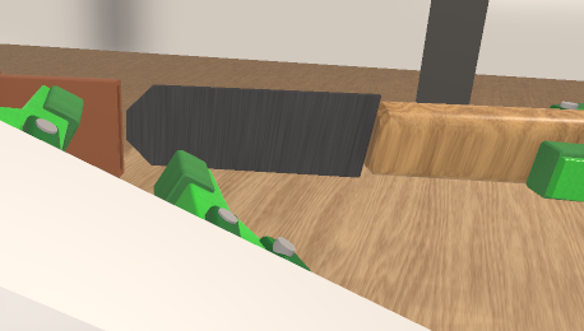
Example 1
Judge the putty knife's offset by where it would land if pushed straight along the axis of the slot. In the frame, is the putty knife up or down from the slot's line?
It's up from the line in the frame.
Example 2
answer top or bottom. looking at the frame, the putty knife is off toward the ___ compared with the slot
top
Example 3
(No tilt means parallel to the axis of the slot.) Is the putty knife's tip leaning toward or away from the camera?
It's leaning toward the camera.
